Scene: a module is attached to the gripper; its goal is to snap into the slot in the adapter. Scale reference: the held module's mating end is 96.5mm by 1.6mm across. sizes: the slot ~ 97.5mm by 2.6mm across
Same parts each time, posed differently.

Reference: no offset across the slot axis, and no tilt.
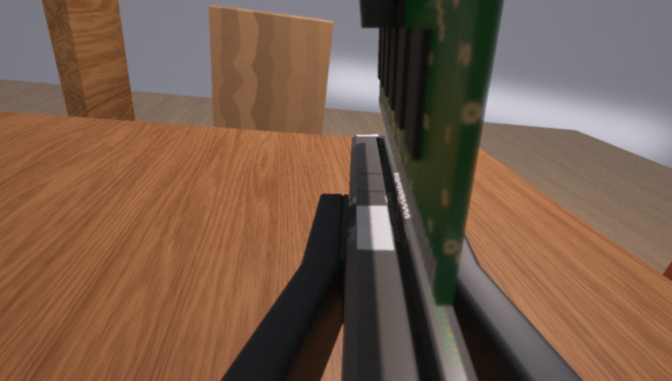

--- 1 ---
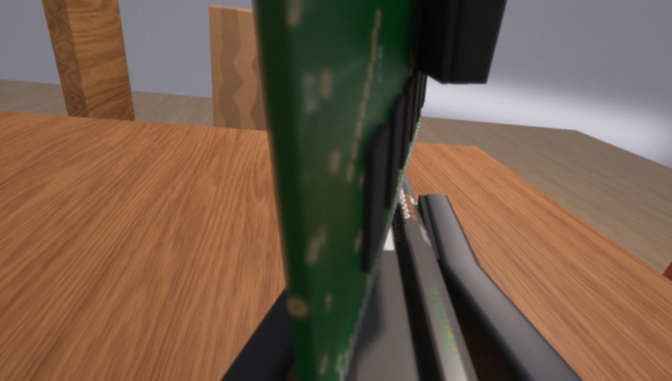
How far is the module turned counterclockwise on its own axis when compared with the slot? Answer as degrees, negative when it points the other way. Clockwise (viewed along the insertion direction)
-14.2
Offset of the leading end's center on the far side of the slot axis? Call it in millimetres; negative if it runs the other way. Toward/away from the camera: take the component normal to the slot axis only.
-10
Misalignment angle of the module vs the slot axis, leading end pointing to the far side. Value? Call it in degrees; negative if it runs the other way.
3.2
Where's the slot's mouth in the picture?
[392, 195]
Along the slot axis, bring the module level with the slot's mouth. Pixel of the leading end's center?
[393, 216]
